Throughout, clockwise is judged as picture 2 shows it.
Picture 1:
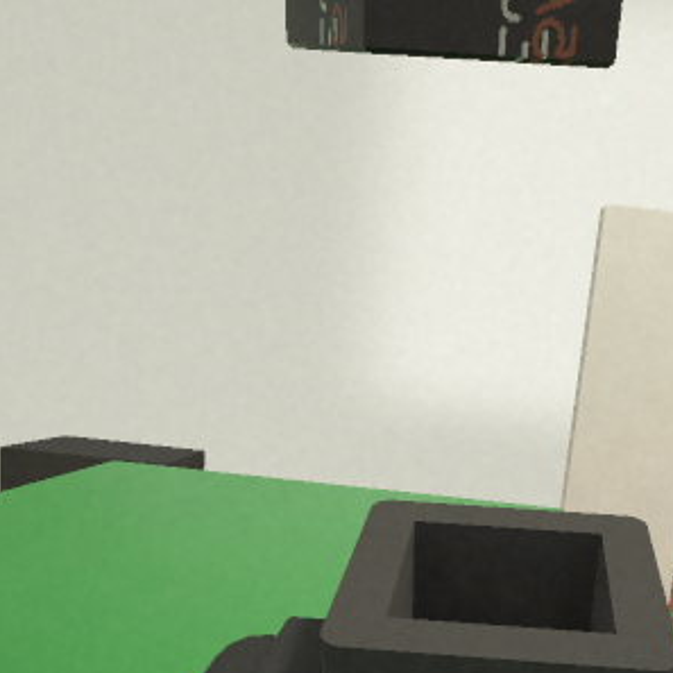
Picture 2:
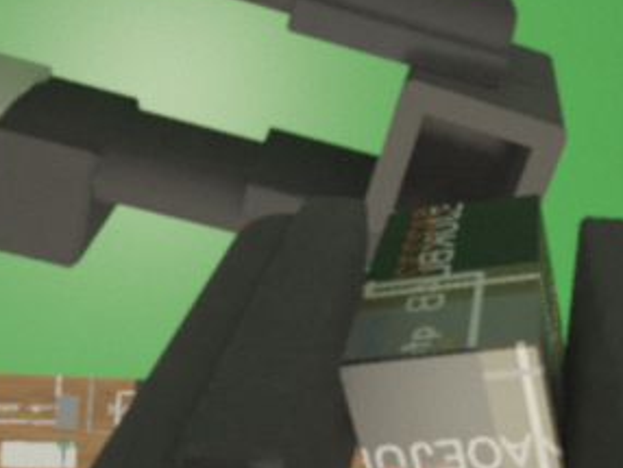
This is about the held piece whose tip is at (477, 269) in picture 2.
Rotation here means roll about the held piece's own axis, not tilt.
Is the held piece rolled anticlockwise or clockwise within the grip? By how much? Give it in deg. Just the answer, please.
14° anticlockwise

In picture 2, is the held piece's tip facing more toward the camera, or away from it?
Away

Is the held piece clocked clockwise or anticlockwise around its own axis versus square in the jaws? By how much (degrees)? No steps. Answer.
14° anticlockwise
